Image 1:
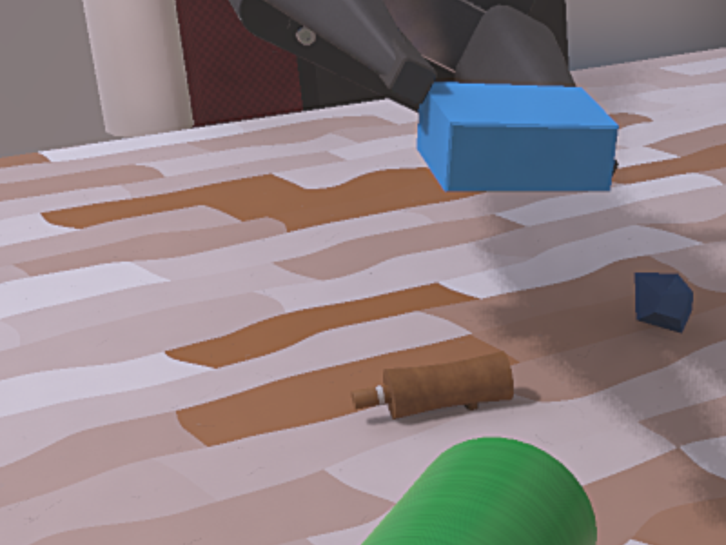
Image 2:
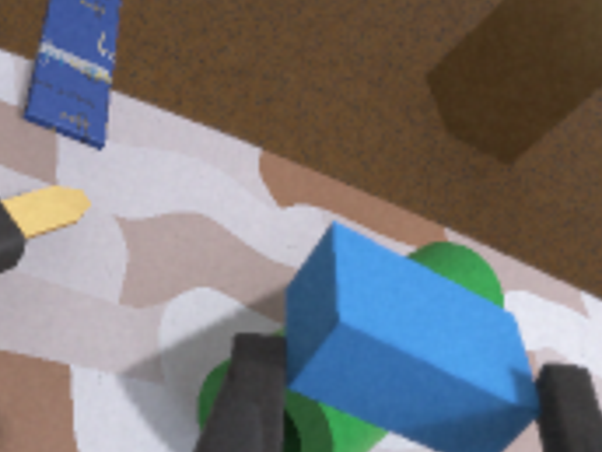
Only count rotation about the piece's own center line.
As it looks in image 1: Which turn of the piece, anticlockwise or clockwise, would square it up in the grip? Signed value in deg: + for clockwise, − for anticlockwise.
24
